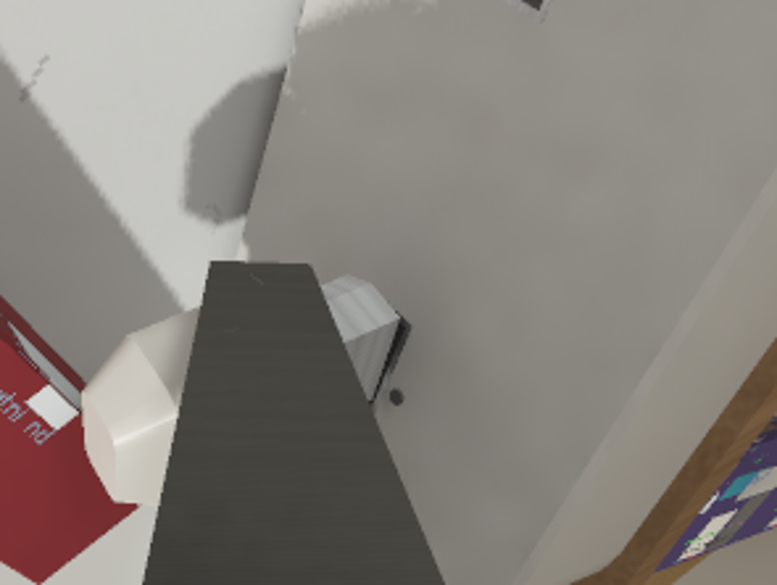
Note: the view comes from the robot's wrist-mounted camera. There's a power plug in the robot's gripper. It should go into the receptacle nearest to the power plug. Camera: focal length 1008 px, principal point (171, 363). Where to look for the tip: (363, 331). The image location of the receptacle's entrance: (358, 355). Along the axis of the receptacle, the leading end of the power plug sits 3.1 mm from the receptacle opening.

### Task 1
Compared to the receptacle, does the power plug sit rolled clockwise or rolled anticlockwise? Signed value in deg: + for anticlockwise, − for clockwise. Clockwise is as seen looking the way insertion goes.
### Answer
-8
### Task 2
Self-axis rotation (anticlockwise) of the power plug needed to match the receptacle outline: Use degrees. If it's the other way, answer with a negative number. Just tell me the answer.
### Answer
8
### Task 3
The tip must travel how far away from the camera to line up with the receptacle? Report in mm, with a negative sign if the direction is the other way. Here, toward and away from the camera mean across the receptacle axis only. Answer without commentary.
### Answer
5.7
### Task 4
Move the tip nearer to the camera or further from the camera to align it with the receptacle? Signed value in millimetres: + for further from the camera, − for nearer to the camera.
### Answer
5.7
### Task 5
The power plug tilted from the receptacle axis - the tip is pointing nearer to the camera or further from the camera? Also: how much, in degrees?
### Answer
Nearer, 11°
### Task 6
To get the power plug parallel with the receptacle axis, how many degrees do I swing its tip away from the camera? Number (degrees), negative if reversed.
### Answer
11
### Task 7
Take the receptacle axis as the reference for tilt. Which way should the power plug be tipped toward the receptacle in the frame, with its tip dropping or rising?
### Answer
dropping
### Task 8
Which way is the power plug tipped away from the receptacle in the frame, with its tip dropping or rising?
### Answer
rising
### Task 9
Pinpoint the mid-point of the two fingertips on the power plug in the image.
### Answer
(240, 358)
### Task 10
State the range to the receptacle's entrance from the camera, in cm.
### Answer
12.4 cm
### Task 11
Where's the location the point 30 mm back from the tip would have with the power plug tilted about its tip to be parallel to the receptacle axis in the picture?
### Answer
(133, 383)
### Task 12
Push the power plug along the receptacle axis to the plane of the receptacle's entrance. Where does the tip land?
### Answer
(384, 327)
